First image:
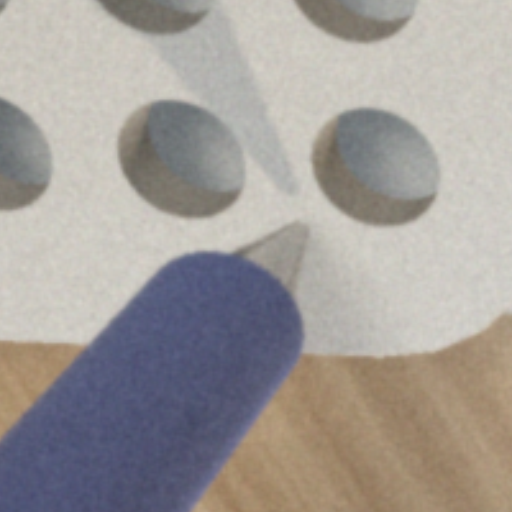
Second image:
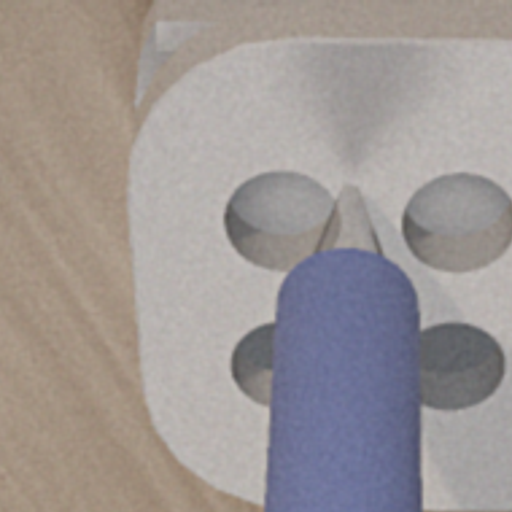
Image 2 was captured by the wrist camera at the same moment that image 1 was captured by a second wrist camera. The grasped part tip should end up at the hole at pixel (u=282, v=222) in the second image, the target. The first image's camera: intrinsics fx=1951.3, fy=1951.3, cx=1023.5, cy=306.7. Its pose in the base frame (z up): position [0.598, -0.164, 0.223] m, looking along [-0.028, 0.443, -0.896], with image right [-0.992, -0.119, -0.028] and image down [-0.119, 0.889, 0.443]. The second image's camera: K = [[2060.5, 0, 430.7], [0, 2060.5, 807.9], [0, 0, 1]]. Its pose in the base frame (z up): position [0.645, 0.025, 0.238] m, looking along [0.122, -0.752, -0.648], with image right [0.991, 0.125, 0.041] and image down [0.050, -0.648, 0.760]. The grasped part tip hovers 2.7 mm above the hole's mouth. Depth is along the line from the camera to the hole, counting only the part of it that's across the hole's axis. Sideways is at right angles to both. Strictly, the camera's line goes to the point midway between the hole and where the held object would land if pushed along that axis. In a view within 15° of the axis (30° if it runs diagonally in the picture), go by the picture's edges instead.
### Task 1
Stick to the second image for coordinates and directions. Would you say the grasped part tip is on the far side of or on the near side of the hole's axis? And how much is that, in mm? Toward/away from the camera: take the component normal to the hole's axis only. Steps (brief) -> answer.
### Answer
The second image: tip at (350, 192), hole at (282, 222)
The first image: tip at (299, 230), hole at (375, 168)
Let g be the gap along the axis, d the offset away from the second image's camera, and s the offset to the right in the second image
s ≈ 6.5 mm
In the second image it looks -2.9 mm out along the axis: 0.55 g + 0.83 d - 0.02 s = -2.9
In the first image it looks 8.4 mm out along the axis: 0.49 g - 0.65 d + 0.58 s = 8.4
Solving: g = 2.7 mm, d = -5.1 mm
Answer: Near side, 5.1 mm

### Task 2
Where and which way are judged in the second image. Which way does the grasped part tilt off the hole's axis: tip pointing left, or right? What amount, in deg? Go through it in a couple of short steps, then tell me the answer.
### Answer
Tip at (350, 192)
30 mm back along its center line: (346, 391)
If it were straight, that would be at (355, 391)
The difference has a component of 9.9 px left
At about 11.68 px/mm, that's 9.9 / 11.68 = 0.8 mm
Its back end leans asin(0.8 / 30) = 2° that way, so its tip points right
Answer: Right, 2°
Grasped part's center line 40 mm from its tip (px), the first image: (110, 462)
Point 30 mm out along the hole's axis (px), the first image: (245, 319)
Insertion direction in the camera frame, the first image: [0.03, -0.44, 0.90]
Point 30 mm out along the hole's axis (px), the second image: (280, 418)
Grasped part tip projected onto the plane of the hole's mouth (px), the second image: (349, 176)
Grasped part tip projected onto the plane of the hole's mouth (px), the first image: (310, 217)

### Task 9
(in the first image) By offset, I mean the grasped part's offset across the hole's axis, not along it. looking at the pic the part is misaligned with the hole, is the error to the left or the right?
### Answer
to the left

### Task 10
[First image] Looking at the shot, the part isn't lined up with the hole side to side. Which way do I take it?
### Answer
Right

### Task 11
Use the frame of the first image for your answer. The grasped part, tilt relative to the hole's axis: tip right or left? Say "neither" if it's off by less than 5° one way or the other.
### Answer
neither
